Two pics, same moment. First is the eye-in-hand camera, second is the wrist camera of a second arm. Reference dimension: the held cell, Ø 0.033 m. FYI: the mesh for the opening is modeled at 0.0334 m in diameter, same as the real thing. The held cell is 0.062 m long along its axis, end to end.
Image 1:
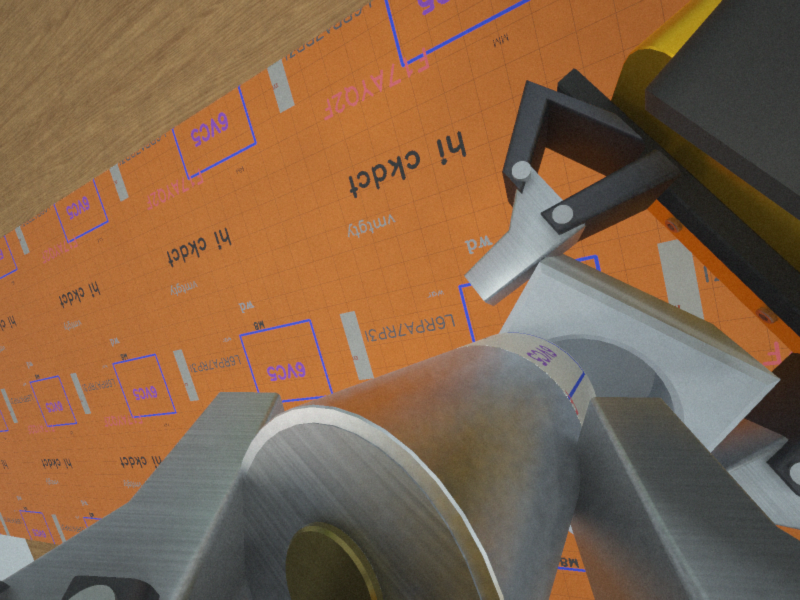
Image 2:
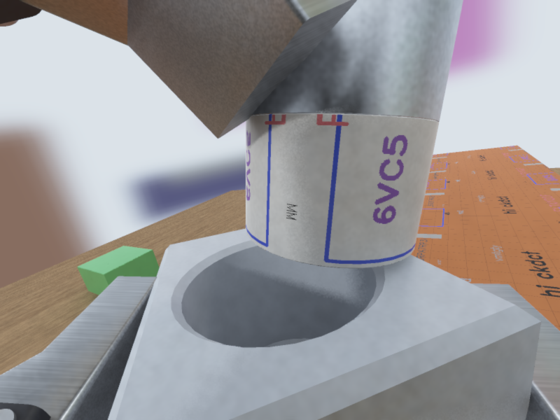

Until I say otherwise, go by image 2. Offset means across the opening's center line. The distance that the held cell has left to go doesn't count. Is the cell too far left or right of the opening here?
right
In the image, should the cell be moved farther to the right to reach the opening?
No
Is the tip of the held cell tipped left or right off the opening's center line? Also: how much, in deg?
Left, 9°
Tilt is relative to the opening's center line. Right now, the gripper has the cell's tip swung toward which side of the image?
Left
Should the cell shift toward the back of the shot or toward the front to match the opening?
Toward the front
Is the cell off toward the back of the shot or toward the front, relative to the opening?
Toward the back
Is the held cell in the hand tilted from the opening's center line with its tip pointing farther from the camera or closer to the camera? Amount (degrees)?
Farther, 1°
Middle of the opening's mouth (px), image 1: [583, 412]
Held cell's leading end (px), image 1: [518, 403]
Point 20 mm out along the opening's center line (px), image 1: [581, 463]
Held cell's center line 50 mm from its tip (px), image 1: [400, 520]
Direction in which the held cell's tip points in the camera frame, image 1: [0.54, -0.04, 0.84]
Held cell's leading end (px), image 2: [326, 230]
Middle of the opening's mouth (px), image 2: [277, 269]
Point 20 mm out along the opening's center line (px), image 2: [260, 157]
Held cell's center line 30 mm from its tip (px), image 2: [340, 69]
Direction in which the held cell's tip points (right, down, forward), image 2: [-0.04, 0.96, 0.28]
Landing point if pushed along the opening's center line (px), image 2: [327, 244]
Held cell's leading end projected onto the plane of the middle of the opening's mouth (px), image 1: [520, 397]
